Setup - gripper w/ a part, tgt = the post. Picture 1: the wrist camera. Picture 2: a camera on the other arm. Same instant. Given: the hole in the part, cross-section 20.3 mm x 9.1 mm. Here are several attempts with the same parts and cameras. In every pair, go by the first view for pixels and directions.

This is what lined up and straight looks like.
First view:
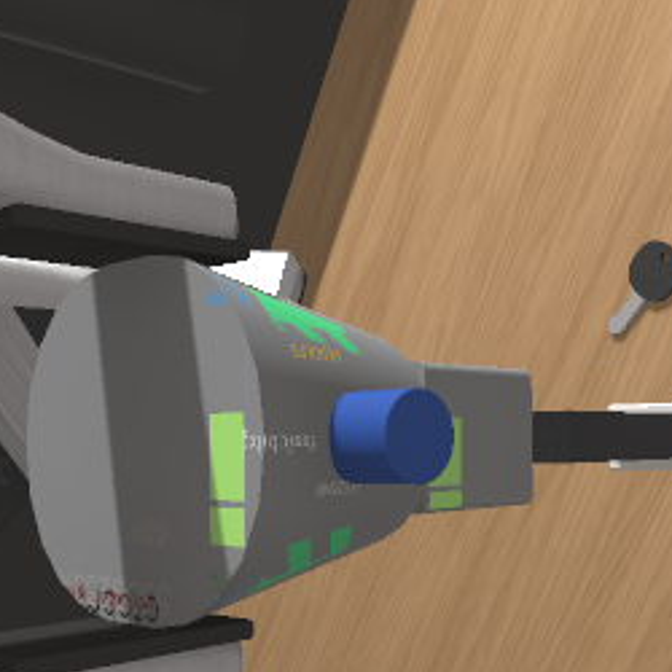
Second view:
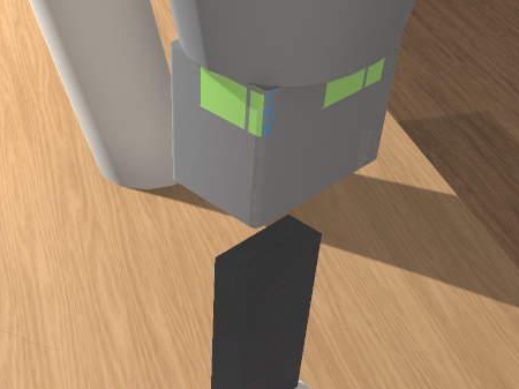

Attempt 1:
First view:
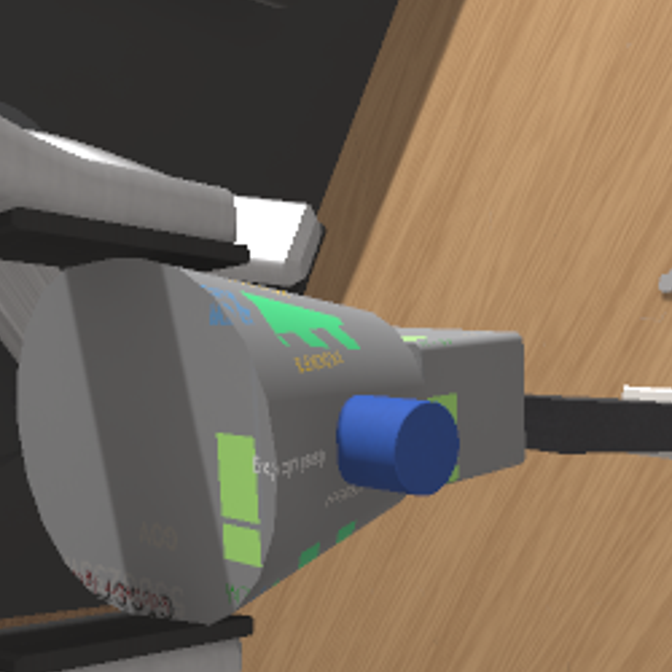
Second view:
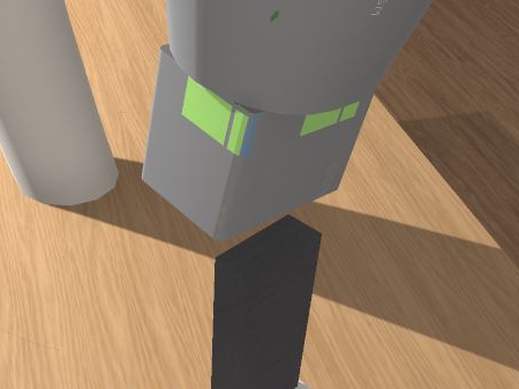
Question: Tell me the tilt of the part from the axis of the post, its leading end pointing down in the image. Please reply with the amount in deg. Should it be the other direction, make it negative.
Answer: -8
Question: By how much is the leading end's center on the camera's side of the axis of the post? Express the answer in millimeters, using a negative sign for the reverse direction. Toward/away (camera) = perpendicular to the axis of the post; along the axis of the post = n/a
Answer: -3.5
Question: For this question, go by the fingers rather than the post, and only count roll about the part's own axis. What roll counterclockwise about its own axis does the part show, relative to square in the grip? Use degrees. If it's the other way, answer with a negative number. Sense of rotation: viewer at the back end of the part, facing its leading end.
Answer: -6
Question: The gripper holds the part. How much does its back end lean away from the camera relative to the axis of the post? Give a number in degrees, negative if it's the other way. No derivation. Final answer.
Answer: -6
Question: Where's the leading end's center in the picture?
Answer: (445, 392)
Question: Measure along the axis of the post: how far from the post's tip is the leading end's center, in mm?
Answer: 12.2 mm

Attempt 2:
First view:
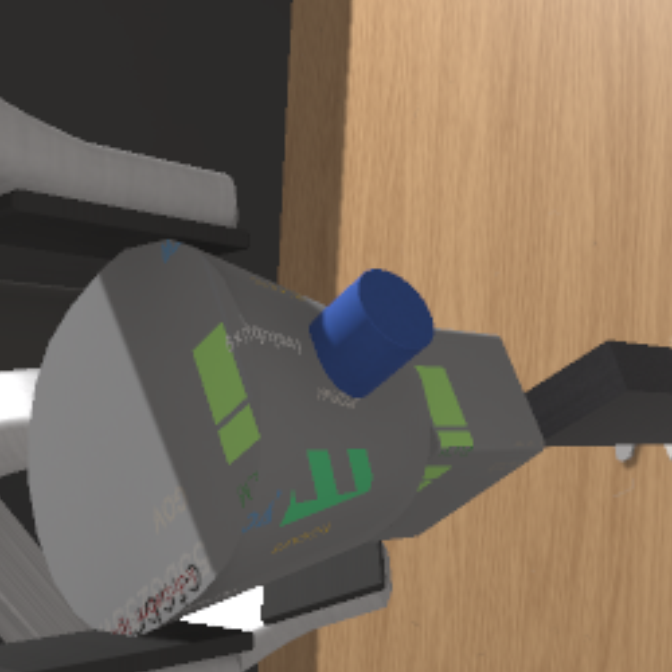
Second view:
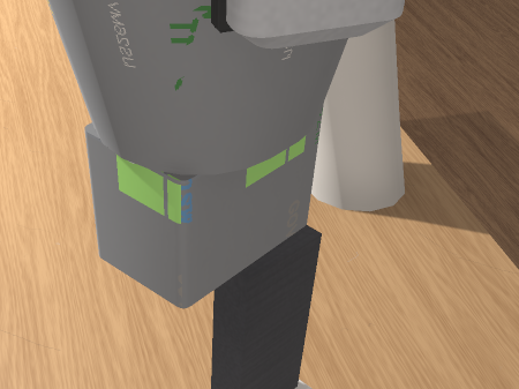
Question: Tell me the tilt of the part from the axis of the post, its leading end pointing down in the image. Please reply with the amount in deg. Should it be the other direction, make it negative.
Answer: 0
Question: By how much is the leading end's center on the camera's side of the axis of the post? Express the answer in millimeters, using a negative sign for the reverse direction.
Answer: -14.4
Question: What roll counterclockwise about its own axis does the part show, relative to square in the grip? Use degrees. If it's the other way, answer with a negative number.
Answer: 27
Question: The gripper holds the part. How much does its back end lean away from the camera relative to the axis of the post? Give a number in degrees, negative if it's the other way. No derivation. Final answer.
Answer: 0
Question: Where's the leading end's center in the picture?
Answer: (455, 438)
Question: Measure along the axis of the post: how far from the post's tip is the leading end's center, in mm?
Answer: 9.1 mm

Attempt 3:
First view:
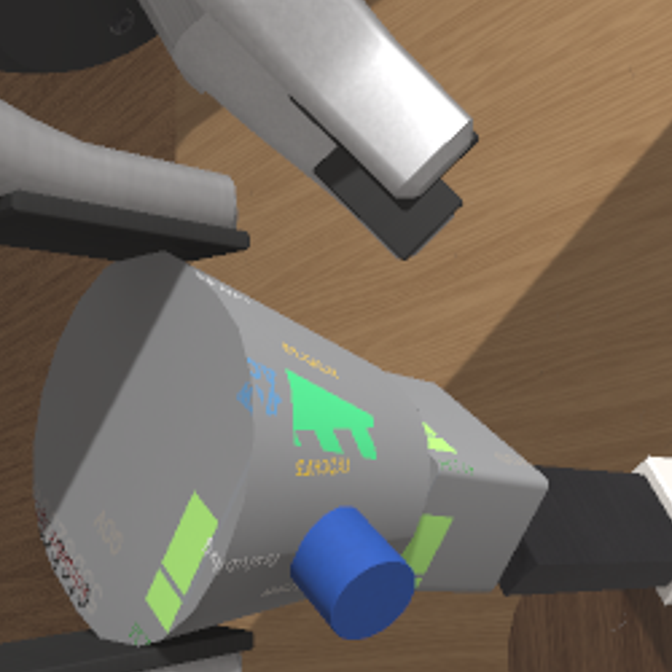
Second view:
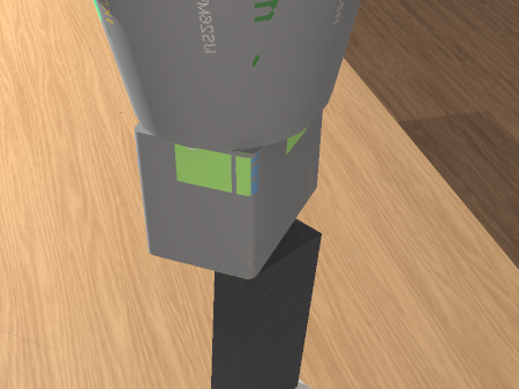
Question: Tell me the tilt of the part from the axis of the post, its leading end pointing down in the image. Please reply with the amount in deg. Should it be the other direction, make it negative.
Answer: 3
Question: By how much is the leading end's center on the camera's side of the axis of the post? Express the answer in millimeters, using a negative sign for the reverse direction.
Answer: -0.8
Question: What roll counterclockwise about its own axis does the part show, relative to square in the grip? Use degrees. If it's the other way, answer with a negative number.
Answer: -31
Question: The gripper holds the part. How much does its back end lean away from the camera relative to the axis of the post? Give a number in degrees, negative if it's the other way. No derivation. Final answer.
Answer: -2
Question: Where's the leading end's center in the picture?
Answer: (460, 483)
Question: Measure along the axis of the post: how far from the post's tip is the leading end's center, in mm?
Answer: 6.6 mm
